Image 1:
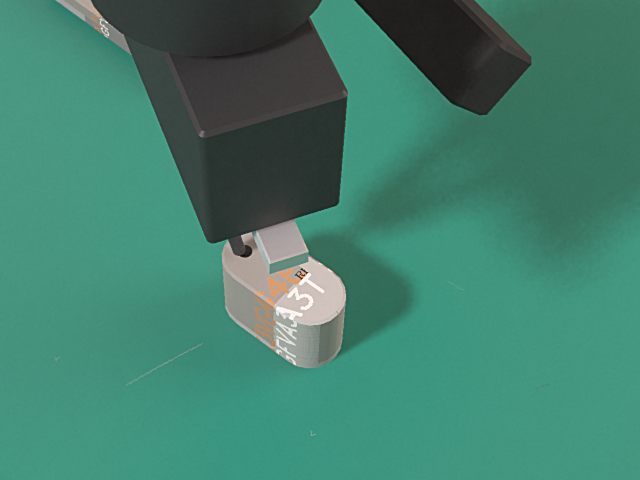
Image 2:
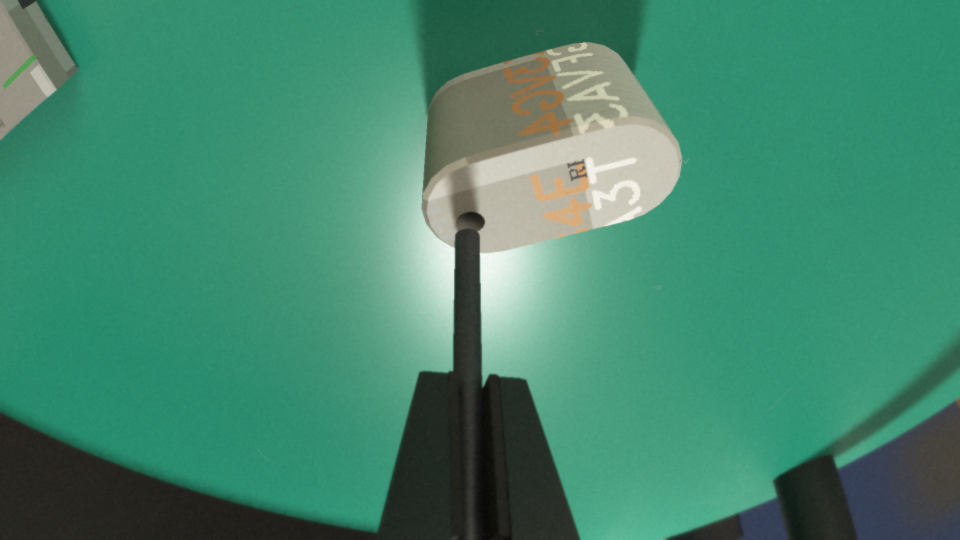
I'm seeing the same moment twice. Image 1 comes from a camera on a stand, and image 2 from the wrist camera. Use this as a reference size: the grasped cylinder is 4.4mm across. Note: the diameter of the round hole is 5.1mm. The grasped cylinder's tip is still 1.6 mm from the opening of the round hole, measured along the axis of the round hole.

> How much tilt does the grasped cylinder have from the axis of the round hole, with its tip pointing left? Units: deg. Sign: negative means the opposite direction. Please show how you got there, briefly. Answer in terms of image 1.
Tip at [239, 250]
10 mm back along its center line: [233, 235]
If it were straight, that would be at [238, 233]
The difference has a component of 4.7 px left
At about 3.06 px/mm, that's 4.7 / 3.06 = 1.5 mm
Its back end leans asin(1.5 / 10) = 9° that way, so its tip points right
Answer: -9
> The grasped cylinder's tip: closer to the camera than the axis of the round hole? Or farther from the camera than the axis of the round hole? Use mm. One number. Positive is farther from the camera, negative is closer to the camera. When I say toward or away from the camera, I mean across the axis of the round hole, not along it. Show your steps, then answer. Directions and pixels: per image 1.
Image 1: tip at [239, 250], round hole at [244, 251]
Image 2: tip at [467, 236], round hole at [470, 222]
Let g be the gap along the axis, d the offset away from image 1's camera, and s the offset to the right in image 1
s ≈ -1.9 mm
In image 1 it looks 0.5 mm out along the axis: 0.53 g + 0.85 d = 0.5
In image 2 it looks 2.4 mm out along the axis: 0.68 g - 0.38 d - 0.63 s = 2.4
Solving: g = 1.6 mm, d = -0.4 mm
Answer: -0.4
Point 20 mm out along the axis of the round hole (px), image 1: [243, 218]
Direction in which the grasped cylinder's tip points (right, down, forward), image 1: [0.13, 0.48, 0.87]
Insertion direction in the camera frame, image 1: [-0.02, 0.54, 0.84]
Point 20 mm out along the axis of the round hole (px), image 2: [475, 314]
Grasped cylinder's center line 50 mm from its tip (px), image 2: [468, 538]
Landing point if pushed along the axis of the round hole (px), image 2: [467, 230]
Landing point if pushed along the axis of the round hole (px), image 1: [239, 252]
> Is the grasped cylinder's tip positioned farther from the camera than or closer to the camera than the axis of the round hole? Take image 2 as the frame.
Farther
